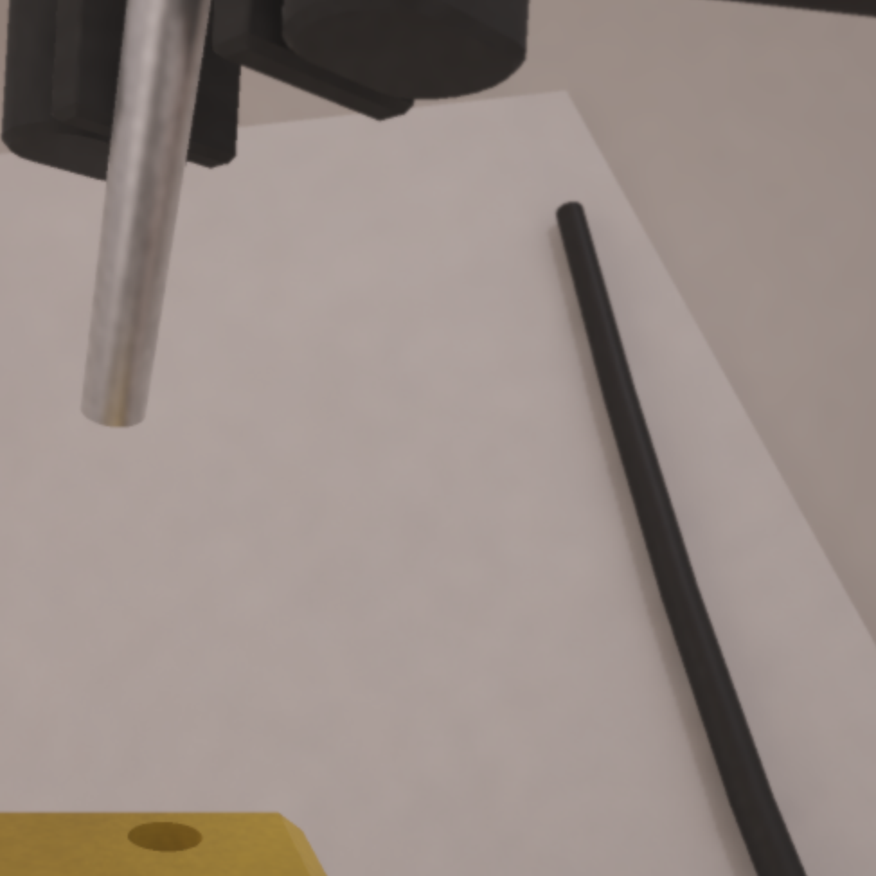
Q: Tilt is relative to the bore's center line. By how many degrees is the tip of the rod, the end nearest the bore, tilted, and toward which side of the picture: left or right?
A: 7° to the left
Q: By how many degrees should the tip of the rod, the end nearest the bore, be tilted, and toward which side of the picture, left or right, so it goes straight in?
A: 7° to the right
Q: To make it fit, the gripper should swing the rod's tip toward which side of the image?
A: Right
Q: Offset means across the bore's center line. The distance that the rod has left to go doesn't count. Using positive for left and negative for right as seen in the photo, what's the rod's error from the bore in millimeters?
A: +3 mm
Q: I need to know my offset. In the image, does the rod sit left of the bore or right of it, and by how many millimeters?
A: Left of it, 3 mm
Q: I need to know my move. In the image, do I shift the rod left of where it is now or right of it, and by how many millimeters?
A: Right of it, 3 mm
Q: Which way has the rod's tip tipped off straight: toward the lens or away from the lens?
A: Away from the lens, by 31°.
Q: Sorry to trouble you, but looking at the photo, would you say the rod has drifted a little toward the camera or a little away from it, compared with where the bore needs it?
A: away
